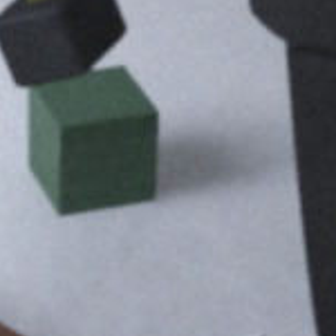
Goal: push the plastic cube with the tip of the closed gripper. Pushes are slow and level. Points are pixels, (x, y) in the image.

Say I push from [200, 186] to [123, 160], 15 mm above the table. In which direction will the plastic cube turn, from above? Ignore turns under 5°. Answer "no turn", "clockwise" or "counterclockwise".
counterclockwise
